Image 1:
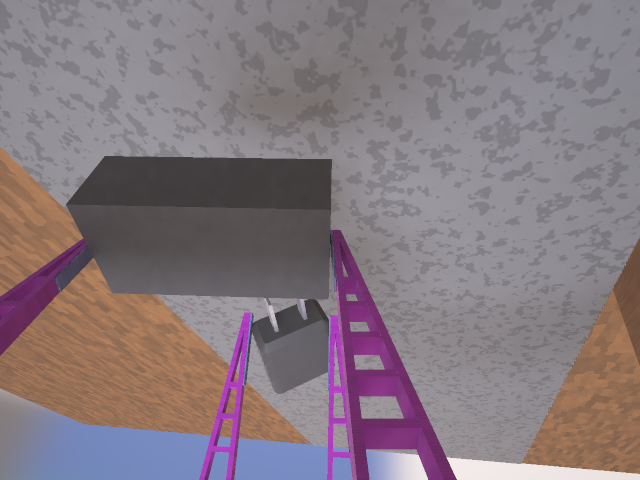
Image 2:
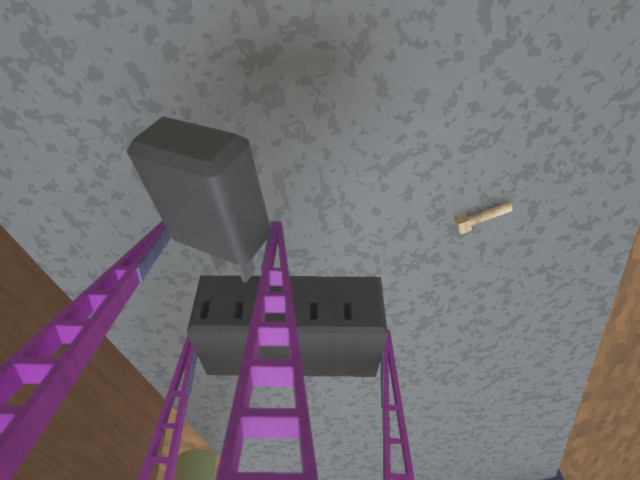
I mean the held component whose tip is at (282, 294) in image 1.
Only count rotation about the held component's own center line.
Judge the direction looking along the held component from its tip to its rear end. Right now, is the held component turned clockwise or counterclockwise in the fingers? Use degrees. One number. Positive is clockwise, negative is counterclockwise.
-27

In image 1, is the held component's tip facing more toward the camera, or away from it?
Toward

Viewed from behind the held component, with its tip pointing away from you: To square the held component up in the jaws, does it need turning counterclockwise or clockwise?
Counterclockwise
